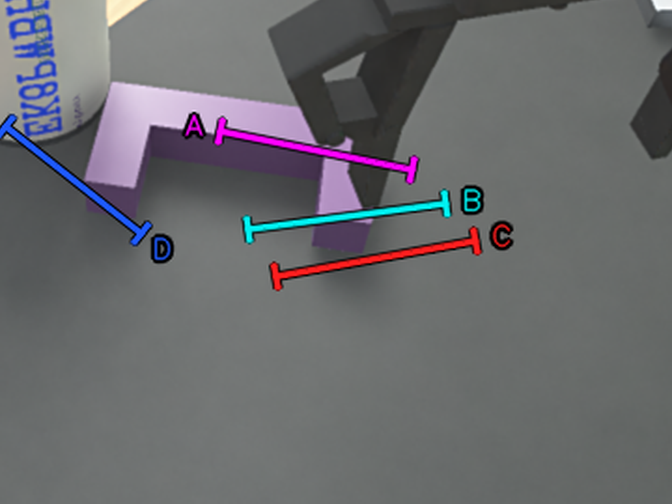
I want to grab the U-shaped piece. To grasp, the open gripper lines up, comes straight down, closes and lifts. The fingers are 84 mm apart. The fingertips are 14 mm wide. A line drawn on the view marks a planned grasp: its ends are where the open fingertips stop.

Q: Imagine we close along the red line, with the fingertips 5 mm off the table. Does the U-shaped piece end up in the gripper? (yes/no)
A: no
